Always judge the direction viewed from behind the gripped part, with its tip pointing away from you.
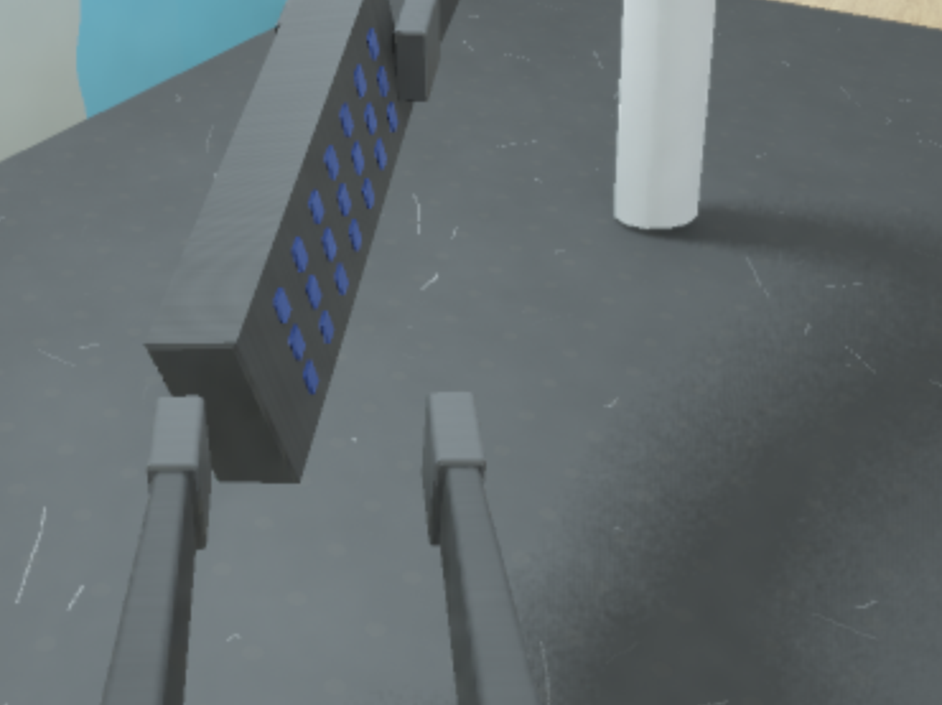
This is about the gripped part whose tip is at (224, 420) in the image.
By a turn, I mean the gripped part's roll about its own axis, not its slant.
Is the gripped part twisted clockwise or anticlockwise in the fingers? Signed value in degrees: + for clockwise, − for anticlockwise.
10

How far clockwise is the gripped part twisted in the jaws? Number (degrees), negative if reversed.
10
